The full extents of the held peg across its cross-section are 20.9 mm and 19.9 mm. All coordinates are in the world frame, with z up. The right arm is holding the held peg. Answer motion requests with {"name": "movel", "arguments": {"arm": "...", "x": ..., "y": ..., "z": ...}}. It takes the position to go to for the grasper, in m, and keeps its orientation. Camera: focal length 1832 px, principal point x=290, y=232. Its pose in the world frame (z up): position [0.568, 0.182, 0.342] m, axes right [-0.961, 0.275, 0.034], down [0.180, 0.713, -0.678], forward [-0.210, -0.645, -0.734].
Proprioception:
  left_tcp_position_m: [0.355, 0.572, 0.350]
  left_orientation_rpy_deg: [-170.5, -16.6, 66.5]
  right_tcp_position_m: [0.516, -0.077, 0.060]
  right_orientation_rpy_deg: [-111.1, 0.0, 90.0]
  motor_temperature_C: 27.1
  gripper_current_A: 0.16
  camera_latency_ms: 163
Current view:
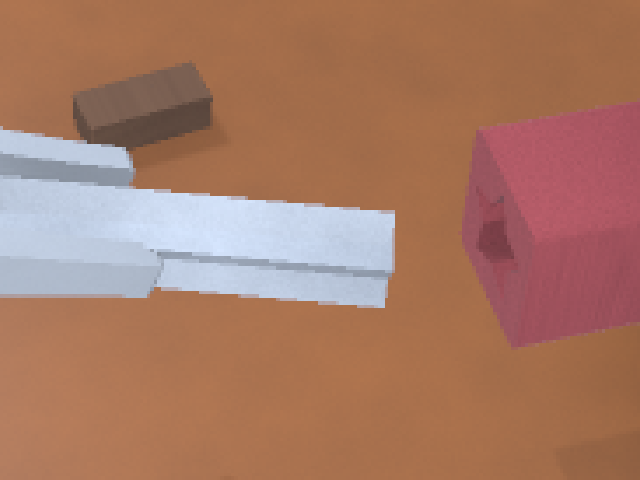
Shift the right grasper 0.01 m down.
{"name": "movel", "arguments": {"arm": "right", "x": 0.516, "y": -0.077, "z": 0.050}}
